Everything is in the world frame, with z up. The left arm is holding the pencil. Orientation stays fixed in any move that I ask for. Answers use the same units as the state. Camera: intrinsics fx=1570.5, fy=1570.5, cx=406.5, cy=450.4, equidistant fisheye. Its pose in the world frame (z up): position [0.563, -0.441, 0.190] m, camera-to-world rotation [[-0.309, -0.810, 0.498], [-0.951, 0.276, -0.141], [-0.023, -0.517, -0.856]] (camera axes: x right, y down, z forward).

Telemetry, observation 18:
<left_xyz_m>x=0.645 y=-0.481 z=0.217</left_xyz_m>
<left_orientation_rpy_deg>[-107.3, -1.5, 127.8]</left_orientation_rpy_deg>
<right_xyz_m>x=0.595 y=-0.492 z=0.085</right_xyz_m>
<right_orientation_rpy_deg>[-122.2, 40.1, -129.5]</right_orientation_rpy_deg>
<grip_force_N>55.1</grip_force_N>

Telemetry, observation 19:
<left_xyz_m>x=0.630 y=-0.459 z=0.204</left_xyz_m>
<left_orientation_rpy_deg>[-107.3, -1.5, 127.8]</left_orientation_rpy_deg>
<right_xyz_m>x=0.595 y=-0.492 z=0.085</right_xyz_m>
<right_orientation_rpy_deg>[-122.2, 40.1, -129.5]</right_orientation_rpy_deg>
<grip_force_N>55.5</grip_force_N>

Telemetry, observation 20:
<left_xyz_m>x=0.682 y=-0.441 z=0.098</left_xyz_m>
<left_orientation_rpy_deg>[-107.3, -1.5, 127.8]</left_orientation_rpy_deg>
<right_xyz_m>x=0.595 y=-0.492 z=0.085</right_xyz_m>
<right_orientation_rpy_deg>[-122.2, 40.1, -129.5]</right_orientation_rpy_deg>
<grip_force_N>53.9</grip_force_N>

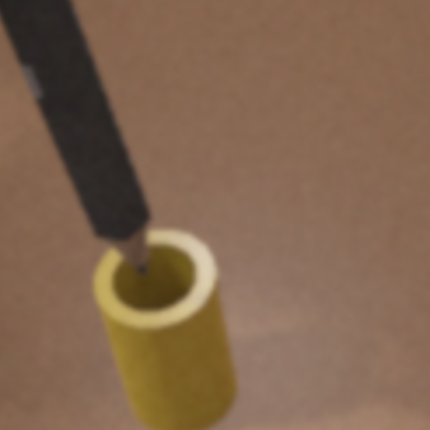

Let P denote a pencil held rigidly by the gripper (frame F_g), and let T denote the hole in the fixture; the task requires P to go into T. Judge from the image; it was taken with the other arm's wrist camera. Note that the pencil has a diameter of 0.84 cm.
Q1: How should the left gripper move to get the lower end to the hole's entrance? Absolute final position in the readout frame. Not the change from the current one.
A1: x=0.686 y=-0.442 z=0.091
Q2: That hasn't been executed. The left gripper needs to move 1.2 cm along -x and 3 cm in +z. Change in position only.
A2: x=-0.012 y=0.000 z=0.030
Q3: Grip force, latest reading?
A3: 53.9 N
